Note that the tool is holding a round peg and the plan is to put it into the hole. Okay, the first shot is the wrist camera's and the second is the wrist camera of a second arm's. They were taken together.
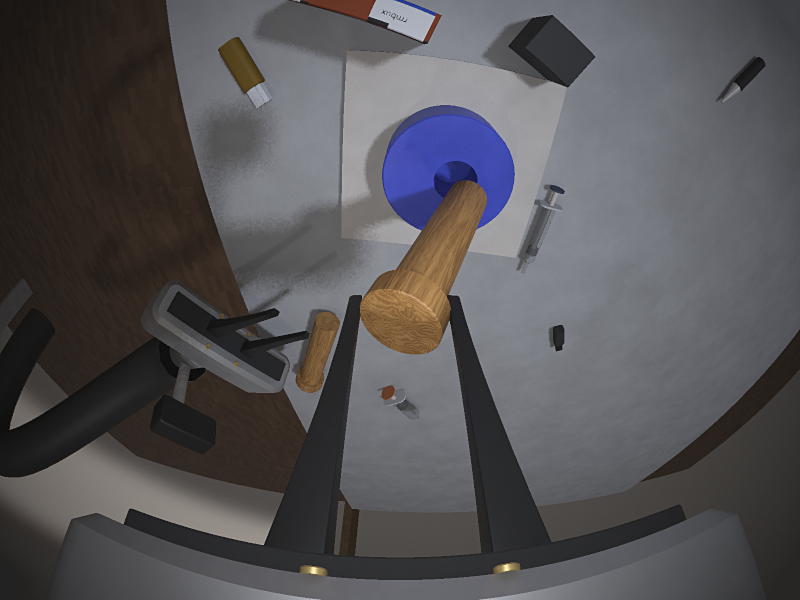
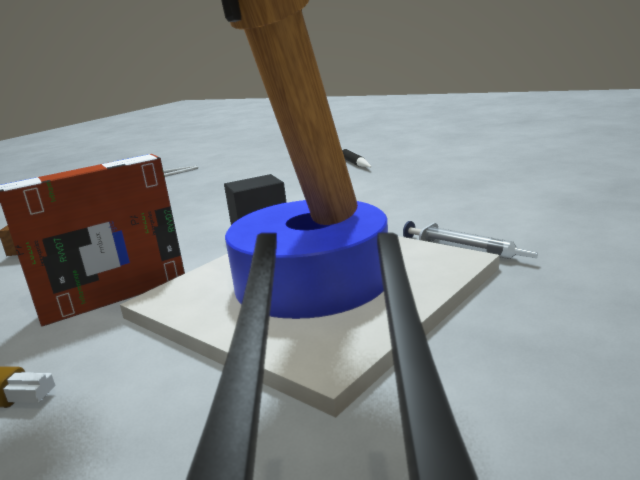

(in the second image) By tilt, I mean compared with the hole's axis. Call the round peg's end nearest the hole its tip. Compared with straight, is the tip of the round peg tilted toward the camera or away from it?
The tip is tilted 16° away from the camera.
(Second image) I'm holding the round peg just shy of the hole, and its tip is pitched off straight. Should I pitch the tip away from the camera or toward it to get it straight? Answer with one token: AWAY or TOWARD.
TOWARD
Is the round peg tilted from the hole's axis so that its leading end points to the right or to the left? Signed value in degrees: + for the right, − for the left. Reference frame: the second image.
11
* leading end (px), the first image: (467, 198)
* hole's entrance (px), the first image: (455, 181)
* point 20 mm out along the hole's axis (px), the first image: (458, 194)
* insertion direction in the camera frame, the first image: [0.04, -0.67, 0.74]
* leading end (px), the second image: (334, 209)
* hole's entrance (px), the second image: (311, 220)
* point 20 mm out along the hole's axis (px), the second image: (307, 184)
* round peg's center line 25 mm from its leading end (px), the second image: (321, 170)
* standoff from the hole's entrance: 4.6 mm
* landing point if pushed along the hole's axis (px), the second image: (335, 217)
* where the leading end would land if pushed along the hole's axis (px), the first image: (466, 195)
